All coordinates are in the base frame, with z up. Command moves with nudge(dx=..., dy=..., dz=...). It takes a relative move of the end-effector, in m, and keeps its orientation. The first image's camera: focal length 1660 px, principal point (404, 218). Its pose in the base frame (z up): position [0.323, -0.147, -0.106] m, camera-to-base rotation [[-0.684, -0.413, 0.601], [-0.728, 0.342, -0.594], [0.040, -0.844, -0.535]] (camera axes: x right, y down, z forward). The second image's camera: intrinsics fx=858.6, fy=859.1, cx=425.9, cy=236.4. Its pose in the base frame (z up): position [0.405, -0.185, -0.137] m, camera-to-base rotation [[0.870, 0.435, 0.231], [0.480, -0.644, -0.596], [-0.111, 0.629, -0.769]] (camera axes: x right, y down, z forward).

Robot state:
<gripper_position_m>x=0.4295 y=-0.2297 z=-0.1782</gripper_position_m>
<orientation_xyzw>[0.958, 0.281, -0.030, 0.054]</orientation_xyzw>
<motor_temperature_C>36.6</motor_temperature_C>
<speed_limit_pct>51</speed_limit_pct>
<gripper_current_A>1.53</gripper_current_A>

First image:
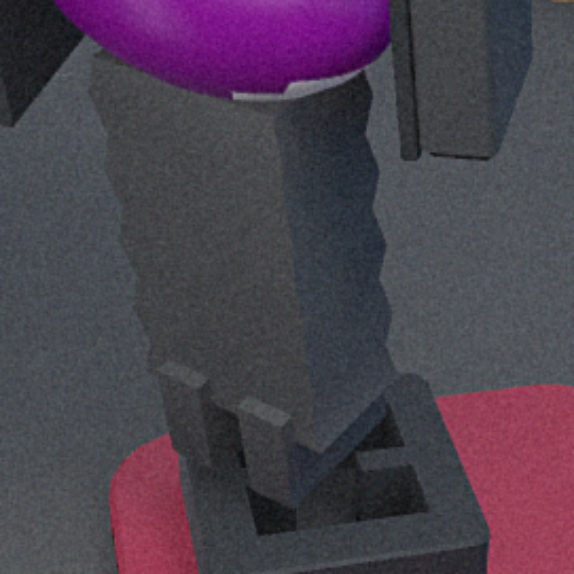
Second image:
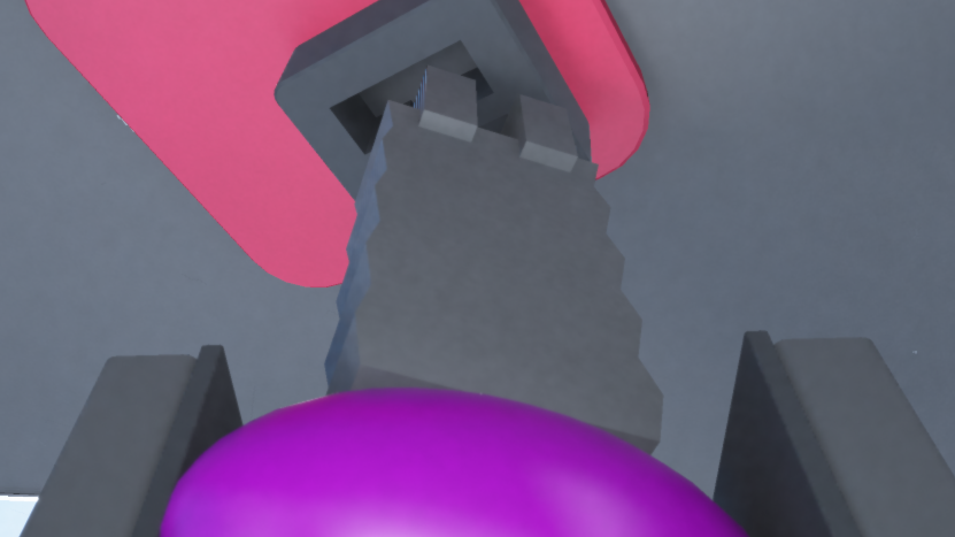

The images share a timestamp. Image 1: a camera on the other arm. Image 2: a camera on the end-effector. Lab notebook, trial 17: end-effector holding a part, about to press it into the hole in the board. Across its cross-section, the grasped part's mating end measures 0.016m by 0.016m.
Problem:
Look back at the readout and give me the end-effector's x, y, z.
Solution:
x=0.4295 y=-0.2297 z=-0.1782

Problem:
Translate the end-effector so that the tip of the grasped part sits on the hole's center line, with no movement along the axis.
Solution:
nudge(dx=-0.0037, dy=-0.0033, dz=0.0000)
